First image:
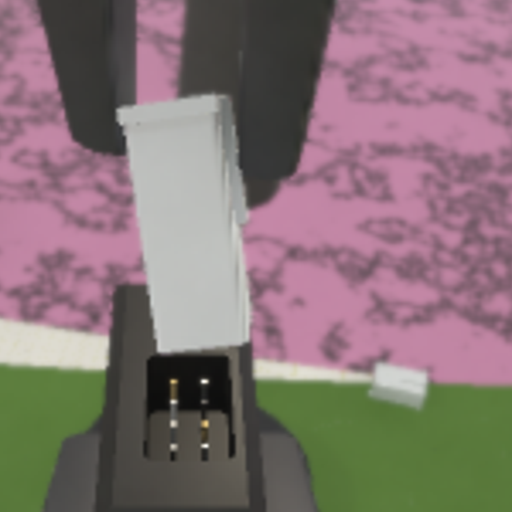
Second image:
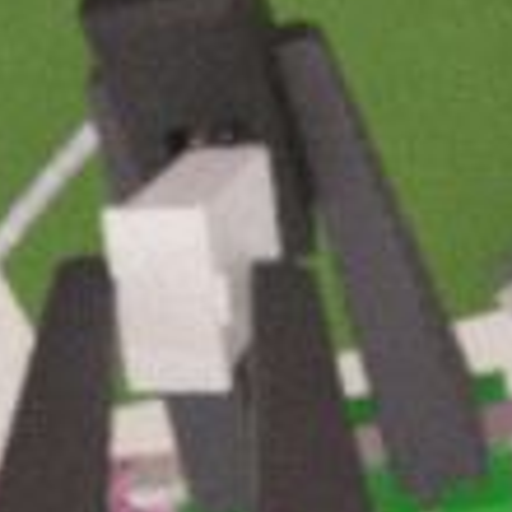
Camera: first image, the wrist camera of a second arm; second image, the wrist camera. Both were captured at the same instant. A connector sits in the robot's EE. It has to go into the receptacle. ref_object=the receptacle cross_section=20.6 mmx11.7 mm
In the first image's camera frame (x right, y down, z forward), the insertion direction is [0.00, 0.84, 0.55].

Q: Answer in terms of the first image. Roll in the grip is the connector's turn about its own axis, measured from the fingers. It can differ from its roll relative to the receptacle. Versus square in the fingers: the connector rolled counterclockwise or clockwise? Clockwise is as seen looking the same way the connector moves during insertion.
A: counterclockwise
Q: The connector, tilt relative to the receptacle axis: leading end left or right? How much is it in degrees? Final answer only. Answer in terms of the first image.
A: 9° right
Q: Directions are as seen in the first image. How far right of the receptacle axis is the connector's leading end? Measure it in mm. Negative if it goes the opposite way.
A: +2
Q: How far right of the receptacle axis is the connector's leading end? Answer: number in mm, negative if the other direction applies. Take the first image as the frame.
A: +2
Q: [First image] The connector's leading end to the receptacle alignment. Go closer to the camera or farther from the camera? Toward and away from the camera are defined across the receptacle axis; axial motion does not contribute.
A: closer
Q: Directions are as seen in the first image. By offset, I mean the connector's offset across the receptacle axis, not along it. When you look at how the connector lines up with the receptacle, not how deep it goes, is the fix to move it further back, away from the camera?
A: No
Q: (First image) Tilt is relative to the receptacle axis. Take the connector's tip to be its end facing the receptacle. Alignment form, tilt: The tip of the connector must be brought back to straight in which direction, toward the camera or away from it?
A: The tip must be brought back 28° away from the camera.
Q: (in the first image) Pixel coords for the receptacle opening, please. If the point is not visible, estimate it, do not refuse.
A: (189, 404)
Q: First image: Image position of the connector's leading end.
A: (208, 331)
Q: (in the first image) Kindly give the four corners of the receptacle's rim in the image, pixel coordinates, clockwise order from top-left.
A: (147, 354), (229, 354), (236, 461), (143, 461)
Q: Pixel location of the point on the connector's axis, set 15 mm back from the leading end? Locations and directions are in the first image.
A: (191, 216)
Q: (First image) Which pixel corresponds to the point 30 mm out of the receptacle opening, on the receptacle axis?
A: (190, 218)
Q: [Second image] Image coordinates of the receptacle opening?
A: (222, 179)
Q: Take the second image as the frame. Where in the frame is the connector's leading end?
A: (234, 221)
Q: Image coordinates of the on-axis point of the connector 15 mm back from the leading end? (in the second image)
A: (202, 259)
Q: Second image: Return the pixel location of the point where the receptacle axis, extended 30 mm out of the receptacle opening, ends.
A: (219, 344)
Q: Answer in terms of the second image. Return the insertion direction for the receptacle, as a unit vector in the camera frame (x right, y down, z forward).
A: [0.02, -0.53, 0.85]
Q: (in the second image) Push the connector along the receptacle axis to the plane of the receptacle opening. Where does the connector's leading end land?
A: (235, 165)
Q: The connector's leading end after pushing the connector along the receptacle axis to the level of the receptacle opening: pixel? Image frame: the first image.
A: (206, 393)
